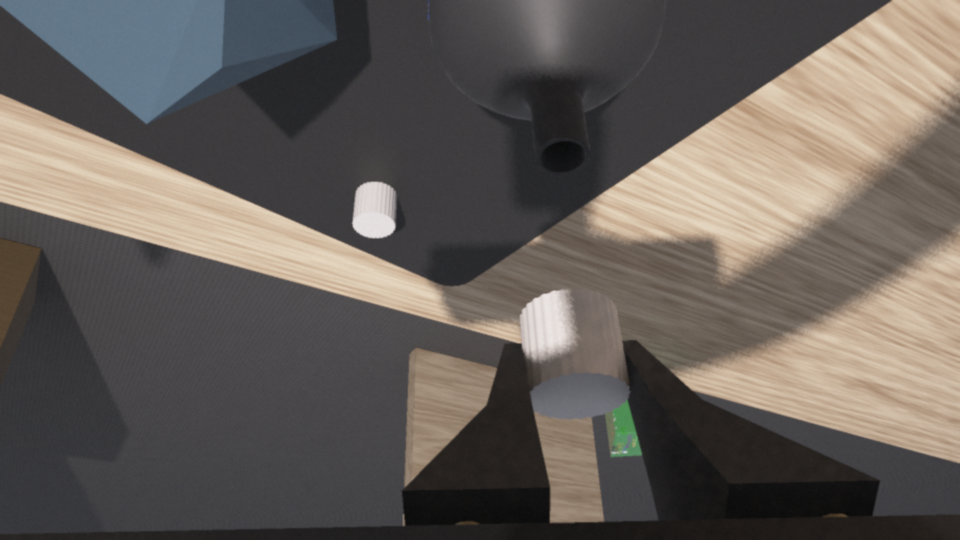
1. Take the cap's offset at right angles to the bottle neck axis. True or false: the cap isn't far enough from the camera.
True
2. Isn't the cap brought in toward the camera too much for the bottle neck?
Yes
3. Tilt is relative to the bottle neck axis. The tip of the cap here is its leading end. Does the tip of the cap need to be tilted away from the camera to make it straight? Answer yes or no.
no
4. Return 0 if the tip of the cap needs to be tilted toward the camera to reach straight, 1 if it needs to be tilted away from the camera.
0
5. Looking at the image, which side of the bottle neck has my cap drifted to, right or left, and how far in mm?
Left, 2.6 mm
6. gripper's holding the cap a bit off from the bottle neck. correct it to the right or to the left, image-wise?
to the right
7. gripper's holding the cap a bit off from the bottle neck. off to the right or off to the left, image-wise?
to the left
